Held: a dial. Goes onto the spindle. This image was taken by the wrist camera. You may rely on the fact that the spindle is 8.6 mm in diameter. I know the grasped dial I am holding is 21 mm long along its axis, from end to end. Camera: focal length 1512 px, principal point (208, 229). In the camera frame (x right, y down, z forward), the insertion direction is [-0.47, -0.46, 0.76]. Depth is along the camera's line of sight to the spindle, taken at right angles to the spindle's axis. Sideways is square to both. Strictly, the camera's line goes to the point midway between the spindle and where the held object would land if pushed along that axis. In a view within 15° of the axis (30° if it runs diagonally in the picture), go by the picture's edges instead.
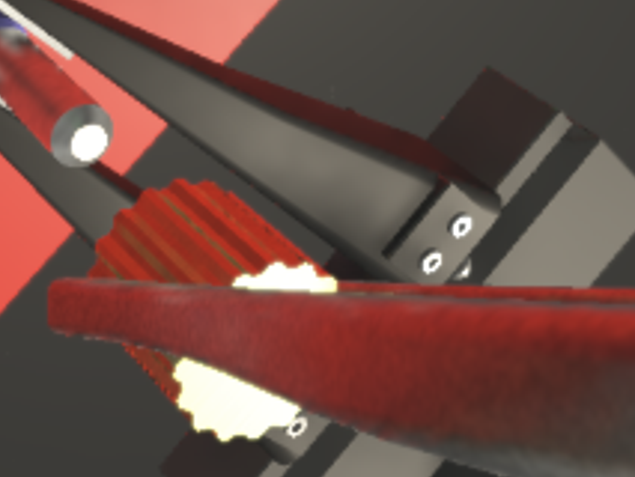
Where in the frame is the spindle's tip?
(89, 142)
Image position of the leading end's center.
(171, 262)
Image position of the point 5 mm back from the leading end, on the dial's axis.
(192, 282)
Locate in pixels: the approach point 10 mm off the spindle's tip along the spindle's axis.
(123, 177)
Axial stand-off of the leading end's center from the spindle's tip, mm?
24 mm
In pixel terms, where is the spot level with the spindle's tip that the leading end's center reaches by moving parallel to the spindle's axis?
(85, 171)
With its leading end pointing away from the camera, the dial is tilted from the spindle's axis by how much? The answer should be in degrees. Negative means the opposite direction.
1
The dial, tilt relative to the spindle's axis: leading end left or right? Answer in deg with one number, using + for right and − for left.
-1
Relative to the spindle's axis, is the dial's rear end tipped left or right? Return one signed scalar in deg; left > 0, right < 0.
-1
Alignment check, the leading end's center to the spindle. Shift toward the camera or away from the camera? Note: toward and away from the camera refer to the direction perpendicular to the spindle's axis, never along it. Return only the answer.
Toward
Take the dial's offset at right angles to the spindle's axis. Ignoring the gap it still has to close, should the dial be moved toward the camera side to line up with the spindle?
Yes
